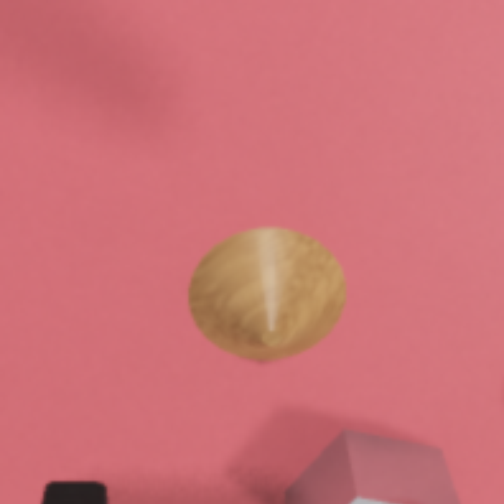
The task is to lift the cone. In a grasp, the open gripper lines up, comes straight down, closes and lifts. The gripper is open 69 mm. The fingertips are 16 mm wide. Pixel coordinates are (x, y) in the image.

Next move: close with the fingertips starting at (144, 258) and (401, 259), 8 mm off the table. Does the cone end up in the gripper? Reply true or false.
false
